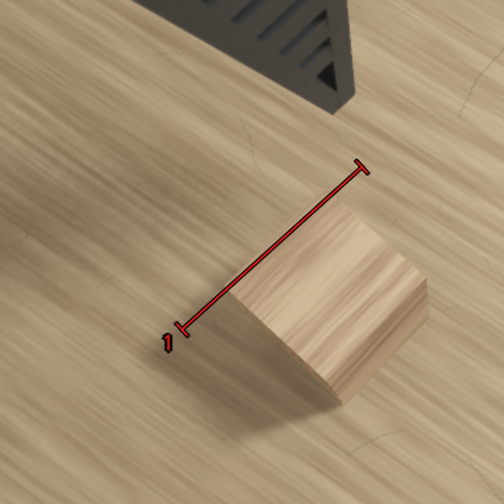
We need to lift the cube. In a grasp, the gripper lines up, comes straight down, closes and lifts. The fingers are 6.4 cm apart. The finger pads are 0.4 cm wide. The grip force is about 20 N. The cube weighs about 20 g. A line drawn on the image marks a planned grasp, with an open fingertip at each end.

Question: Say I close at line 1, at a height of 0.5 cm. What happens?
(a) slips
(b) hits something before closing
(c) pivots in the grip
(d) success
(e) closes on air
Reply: e
